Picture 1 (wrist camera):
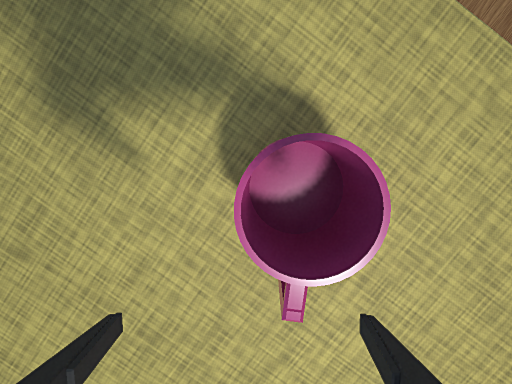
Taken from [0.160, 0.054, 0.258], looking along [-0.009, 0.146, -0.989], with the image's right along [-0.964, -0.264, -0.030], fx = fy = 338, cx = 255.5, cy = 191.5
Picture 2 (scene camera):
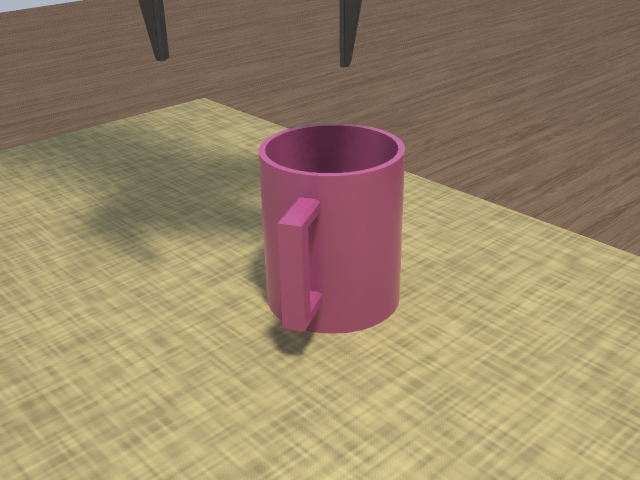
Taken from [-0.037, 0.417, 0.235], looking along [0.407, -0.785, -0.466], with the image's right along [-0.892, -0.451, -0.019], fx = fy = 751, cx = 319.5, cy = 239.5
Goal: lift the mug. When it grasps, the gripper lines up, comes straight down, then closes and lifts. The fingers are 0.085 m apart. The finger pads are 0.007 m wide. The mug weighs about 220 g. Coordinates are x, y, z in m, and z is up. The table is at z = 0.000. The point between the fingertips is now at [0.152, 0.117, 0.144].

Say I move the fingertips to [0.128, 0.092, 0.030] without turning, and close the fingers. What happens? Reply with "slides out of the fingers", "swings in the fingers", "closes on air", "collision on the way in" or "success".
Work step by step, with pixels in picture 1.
Open fingertips: [233, 210] and [358, 210]
Their height above the table: 0.030 m
Way in: clear.
The fingers overlap it by 0.063 m from their tips.
Width at the pads: 0.074 m
Once gripped, the pads press on it about 10° from head-on.
Weight: about 220 g
Center of mass: [299, 205], 0.006 m horizontally from the middle of where it's gripped
The pads can hold that.
Answer: success

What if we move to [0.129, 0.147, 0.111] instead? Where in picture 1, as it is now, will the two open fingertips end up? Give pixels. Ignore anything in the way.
[186, 352] and [367, 354]

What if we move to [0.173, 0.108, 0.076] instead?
[142, 232] and [294, 232]

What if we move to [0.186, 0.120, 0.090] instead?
[103, 254] and [266, 253]

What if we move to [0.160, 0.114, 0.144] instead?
[102, 307] and [339, 308]

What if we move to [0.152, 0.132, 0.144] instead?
[116, 357] and [348, 359]

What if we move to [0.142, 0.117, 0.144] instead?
[148, 328] and [385, 329]

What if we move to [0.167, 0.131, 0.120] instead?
[107, 311] and [300, 312]
